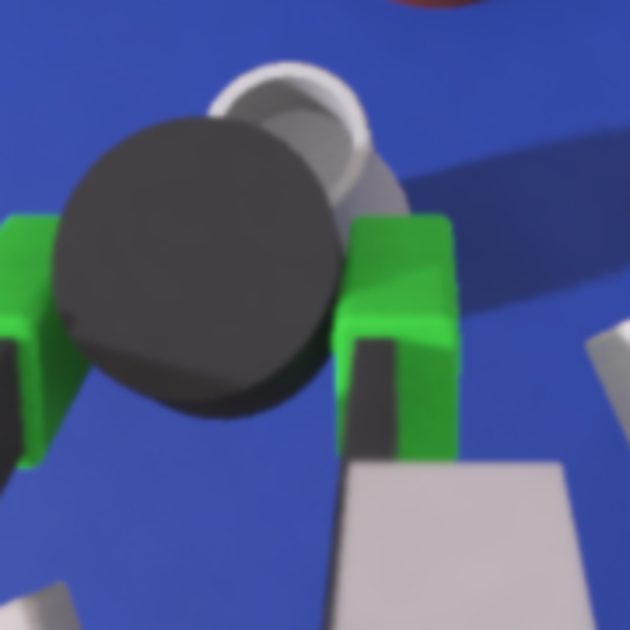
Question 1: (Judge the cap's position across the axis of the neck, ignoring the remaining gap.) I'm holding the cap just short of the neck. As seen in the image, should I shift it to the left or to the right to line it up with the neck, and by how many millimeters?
To the right, 4.9 mm
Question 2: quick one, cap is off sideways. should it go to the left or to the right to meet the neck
to the right
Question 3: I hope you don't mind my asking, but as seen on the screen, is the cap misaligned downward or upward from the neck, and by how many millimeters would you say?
Downward, 16.7 mm
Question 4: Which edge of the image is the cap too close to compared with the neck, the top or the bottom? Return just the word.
bottom
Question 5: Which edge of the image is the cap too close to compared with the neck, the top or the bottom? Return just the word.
bottom
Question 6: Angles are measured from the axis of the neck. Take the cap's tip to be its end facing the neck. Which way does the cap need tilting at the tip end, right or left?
Right
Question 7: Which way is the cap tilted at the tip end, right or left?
Left
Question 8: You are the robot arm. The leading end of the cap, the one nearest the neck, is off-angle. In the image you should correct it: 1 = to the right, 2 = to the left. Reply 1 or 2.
1
